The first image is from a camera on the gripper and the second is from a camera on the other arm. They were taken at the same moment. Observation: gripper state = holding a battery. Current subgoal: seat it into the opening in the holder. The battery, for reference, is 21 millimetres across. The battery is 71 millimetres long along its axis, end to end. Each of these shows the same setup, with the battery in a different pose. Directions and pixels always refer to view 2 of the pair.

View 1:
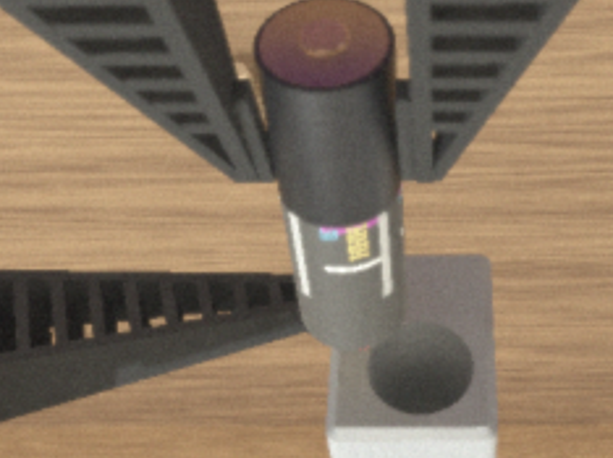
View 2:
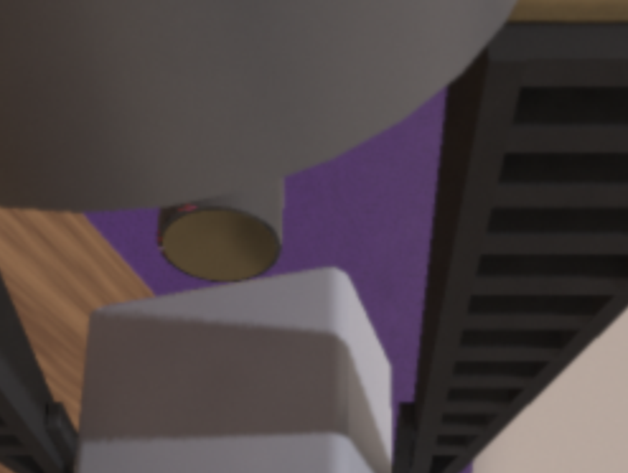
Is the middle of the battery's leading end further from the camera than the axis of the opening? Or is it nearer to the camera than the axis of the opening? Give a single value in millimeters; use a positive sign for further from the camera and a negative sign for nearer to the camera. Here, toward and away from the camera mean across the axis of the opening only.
-9.2
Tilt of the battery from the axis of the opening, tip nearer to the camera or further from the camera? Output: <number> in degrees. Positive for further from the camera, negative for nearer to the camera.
0

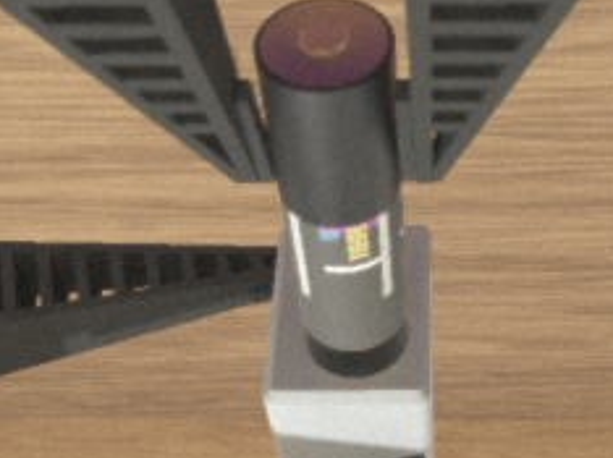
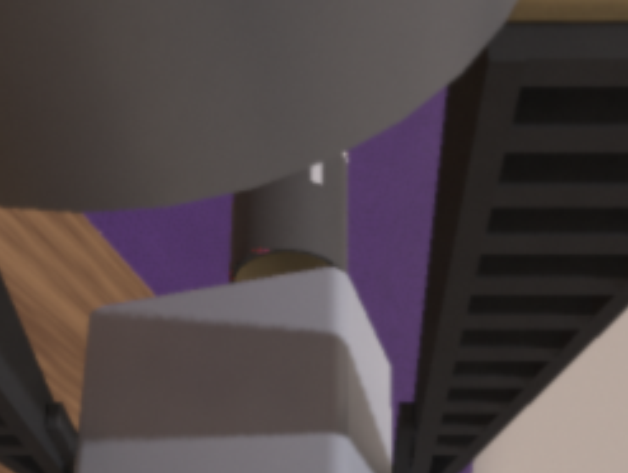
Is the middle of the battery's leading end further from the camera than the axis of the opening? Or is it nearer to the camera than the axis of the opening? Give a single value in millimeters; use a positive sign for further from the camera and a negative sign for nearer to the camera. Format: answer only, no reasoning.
0.0
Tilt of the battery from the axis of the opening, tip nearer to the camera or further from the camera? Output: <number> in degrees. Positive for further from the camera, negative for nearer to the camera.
0

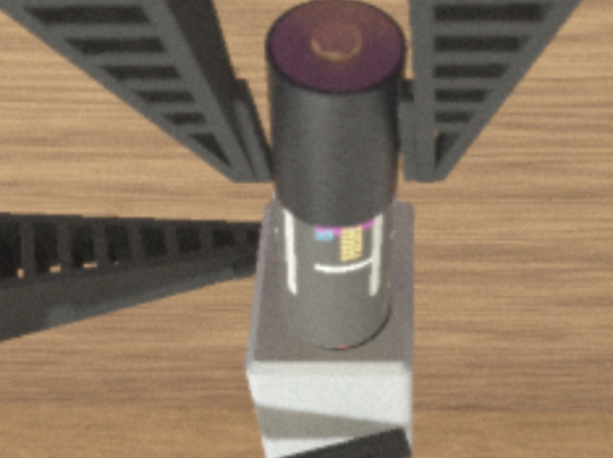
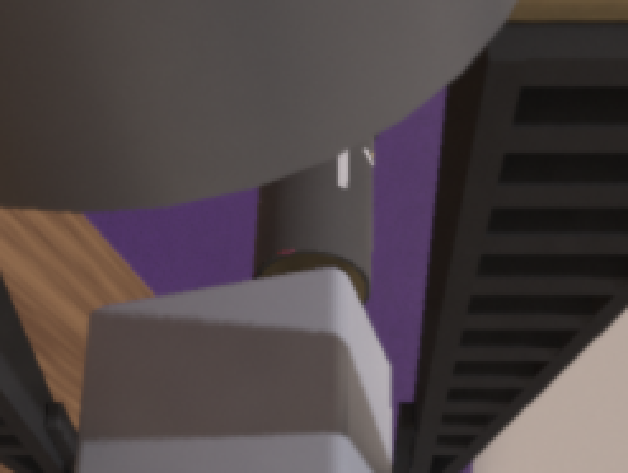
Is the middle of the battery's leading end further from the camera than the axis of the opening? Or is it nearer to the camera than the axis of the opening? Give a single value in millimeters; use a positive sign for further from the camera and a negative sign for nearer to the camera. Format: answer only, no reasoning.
-1.8
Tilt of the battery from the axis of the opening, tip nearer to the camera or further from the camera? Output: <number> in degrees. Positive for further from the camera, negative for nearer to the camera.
-3

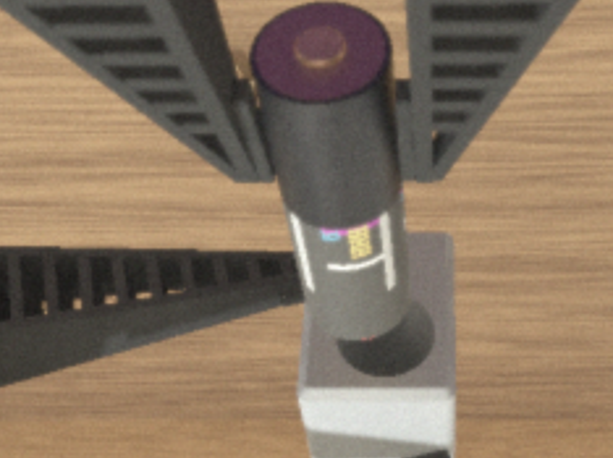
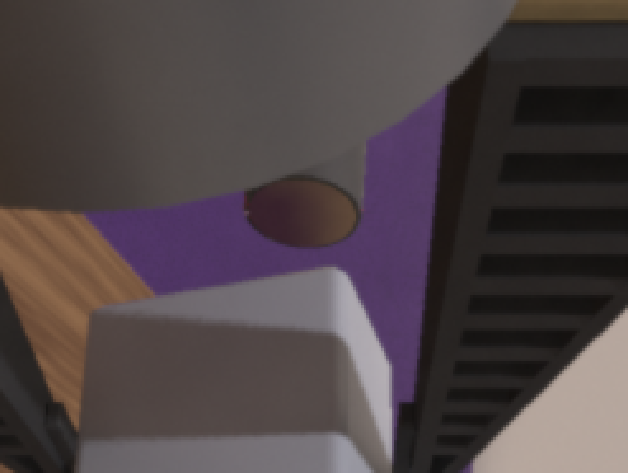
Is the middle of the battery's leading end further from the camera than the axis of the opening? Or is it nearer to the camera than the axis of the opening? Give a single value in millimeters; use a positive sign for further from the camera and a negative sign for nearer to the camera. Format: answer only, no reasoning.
-5.4
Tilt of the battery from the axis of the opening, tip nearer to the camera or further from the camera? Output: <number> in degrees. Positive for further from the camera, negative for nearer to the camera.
2

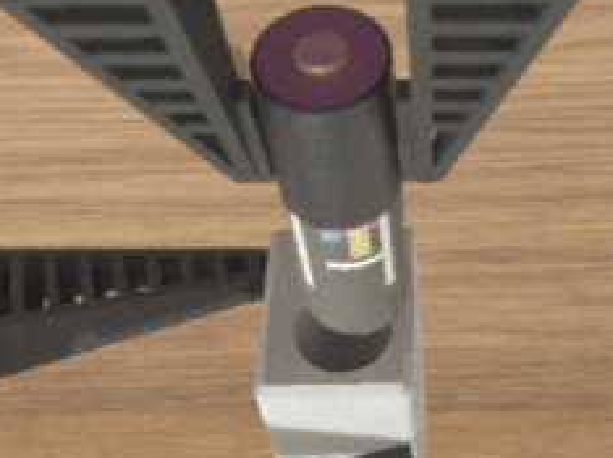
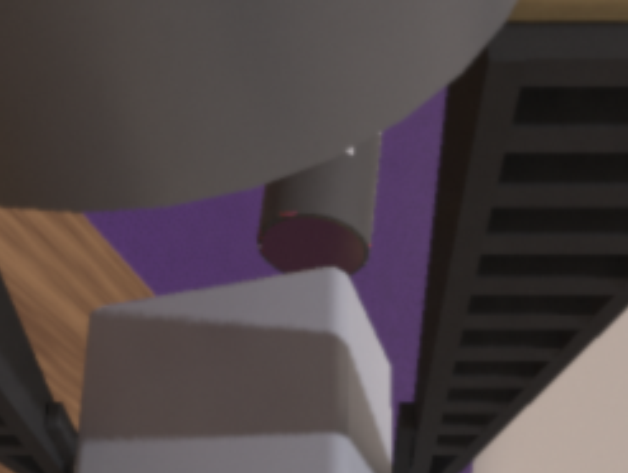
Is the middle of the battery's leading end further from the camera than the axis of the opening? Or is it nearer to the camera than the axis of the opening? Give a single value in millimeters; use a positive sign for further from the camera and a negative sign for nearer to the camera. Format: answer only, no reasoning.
3.9
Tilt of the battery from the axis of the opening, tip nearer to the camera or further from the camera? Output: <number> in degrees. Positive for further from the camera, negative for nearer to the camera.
1

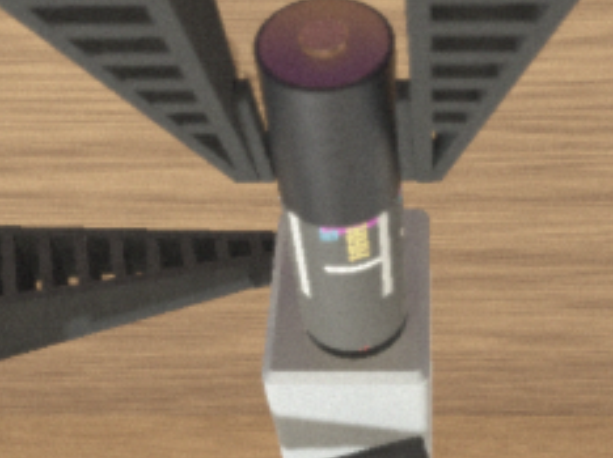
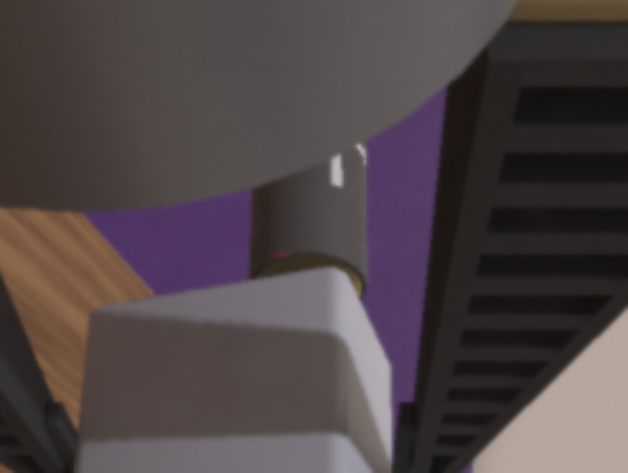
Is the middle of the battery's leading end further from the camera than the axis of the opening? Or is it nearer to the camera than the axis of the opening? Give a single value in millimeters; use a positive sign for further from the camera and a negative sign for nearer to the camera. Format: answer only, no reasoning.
-0.8
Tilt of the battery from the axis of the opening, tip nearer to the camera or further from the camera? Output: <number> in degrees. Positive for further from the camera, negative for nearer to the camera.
0
